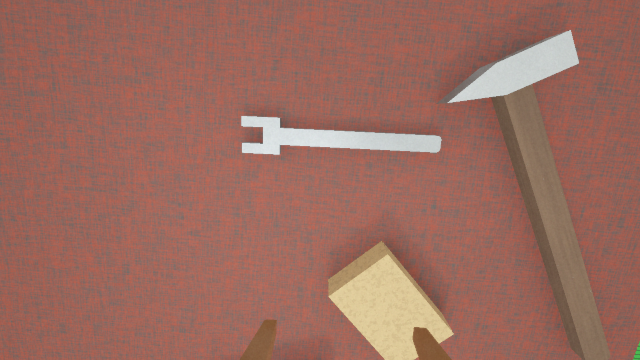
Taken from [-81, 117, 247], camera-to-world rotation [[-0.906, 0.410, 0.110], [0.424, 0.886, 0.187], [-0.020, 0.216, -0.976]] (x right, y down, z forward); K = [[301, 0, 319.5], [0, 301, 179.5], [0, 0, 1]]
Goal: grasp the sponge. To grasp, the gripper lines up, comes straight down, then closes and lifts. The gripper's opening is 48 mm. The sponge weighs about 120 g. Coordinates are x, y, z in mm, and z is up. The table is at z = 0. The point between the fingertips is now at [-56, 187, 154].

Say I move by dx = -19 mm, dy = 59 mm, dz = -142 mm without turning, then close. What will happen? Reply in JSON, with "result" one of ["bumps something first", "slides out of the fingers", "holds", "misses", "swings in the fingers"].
{"result": "slides out of the fingers"}

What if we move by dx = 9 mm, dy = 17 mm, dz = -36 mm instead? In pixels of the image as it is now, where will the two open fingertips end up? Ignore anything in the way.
[288, 308] and [387, 313]

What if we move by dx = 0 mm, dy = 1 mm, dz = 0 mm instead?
[278, 328] and [414, 335]

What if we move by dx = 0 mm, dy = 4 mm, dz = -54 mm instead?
[296, 261] and [387, 265]

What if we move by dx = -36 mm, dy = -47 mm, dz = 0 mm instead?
[310, 164] and [465, 171]

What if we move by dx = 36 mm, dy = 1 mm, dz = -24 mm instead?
[215, 320] and [323, 325]

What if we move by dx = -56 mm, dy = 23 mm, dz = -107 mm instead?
[388, 217] and [457, 220]

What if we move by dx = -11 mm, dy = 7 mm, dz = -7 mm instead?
[314, 317] and [442, 323]

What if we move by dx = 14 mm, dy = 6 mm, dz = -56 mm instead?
[275, 272] and [364, 276]
